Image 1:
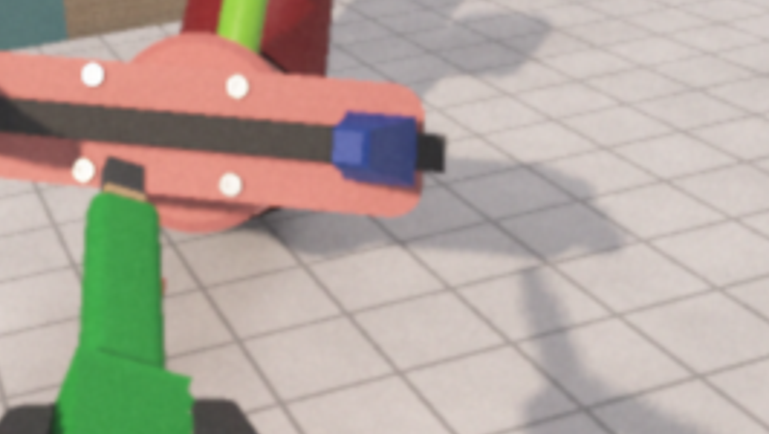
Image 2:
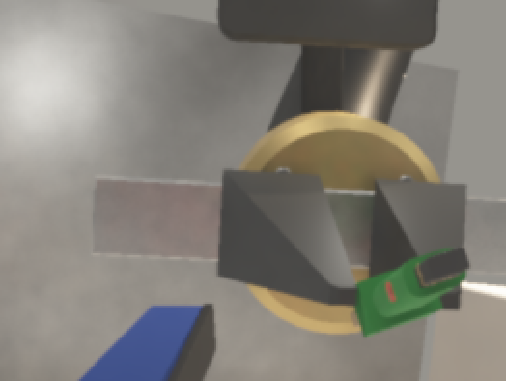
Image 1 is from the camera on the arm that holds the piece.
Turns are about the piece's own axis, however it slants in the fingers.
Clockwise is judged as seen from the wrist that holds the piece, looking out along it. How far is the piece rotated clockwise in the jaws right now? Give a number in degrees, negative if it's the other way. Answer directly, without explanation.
21
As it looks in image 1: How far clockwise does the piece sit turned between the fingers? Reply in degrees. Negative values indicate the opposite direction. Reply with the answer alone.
21
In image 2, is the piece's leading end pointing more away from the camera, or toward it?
toward
